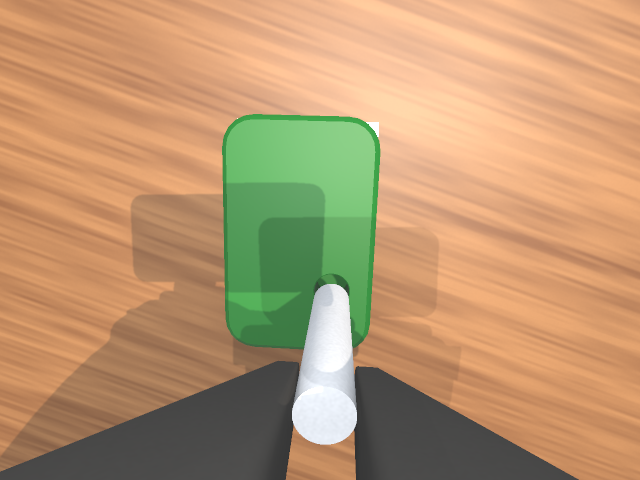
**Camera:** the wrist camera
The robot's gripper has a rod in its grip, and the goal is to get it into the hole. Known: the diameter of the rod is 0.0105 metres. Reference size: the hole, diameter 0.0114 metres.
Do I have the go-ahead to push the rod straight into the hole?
Yes. It's lined up and straight, so push it straight in.
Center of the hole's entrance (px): [331, 291]
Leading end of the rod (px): [331, 300]
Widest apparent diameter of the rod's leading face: 35 px
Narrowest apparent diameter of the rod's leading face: 33 px
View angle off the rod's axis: 20.5°
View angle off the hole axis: 19.1°
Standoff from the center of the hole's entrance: 9 mm
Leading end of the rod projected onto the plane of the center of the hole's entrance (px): [331, 290]
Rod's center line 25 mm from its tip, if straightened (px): [328, 338]
